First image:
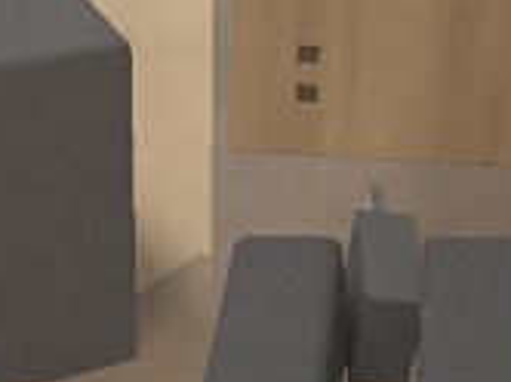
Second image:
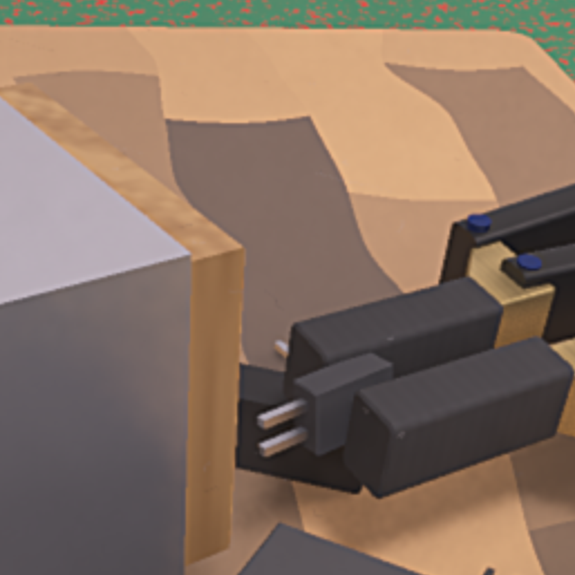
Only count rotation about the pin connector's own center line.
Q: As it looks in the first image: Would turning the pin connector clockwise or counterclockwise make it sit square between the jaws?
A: counterclockwise

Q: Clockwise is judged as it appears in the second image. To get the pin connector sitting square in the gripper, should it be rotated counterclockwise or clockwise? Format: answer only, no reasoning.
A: clockwise

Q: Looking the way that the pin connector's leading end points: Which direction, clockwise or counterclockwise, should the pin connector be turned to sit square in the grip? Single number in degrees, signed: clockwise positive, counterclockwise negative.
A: -12
